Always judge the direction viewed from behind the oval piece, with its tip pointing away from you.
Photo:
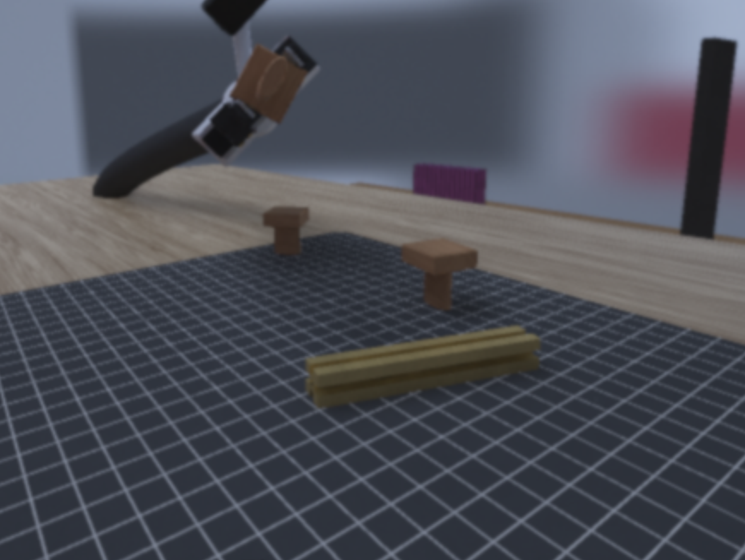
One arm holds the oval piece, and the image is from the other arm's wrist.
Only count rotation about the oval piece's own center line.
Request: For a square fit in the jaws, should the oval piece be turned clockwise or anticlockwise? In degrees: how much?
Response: Anticlockwise, 16 degrees
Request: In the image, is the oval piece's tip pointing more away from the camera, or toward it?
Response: Toward
